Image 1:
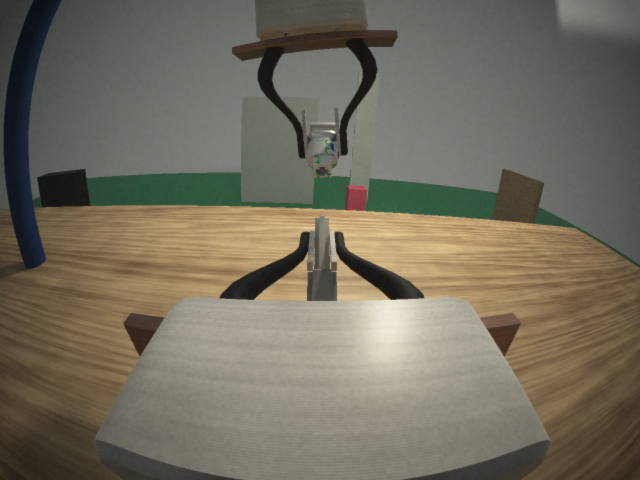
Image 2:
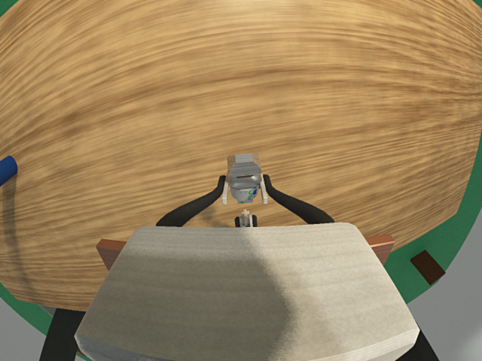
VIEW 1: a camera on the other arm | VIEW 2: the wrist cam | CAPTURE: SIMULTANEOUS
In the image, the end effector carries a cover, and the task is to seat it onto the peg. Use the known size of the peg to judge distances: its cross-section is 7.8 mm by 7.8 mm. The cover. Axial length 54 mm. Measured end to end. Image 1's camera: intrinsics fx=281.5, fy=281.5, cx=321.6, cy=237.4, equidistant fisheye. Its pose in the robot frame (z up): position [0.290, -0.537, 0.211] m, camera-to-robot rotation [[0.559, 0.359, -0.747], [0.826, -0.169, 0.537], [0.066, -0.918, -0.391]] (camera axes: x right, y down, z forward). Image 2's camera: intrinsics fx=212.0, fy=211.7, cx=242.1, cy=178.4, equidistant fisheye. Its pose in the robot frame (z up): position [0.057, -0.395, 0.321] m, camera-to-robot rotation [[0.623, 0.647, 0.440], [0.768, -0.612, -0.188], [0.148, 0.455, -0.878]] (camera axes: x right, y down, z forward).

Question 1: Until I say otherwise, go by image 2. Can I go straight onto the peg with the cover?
Yes. It's lined up and straight, so slide it straight on.

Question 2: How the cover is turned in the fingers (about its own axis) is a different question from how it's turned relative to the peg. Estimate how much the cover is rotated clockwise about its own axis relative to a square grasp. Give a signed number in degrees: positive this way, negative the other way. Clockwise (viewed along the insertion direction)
-6
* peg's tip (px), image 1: [322, 218]
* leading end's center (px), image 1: [322, 171]
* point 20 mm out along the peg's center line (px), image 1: [322, 192]
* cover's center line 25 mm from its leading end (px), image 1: [322, 147]
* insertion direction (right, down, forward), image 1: [0.00, 0.84, -0.55]
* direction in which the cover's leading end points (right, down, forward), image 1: [-0.01, 0.84, -0.55]
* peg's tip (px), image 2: [245, 212]
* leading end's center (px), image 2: [244, 196]
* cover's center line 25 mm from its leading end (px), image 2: [244, 181]
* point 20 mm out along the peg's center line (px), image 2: [244, 204]
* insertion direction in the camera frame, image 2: [0.03, 0.48, 0.88]
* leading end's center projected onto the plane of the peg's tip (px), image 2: [245, 212]
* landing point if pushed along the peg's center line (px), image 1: [322, 218]
